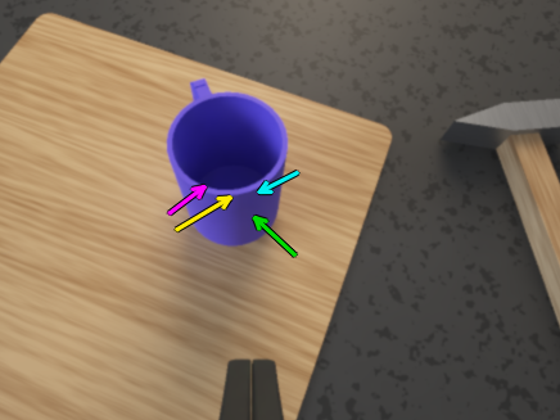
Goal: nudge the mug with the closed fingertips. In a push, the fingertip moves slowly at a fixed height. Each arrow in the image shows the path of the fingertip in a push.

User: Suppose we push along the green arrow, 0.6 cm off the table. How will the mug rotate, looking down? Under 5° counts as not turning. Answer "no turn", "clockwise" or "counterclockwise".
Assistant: no turn
